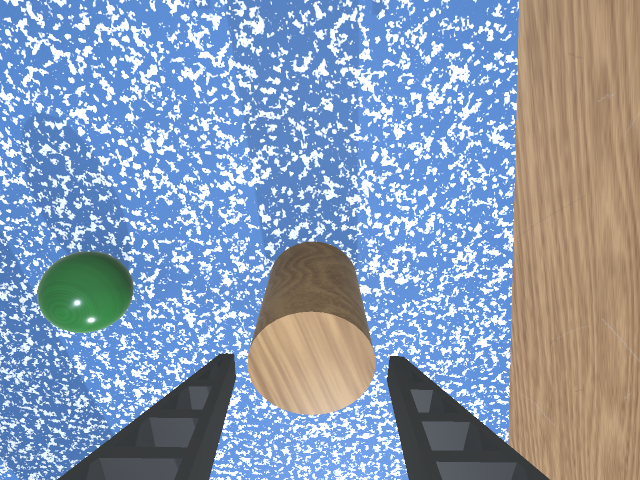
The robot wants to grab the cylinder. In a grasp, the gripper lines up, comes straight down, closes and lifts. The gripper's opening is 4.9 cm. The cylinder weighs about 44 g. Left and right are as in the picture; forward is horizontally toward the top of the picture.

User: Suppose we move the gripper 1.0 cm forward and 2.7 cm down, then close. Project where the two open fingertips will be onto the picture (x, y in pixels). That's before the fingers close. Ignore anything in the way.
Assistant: [247, 294] and [376, 296]

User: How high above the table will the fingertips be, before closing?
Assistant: 2.8 cm

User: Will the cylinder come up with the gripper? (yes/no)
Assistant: yes
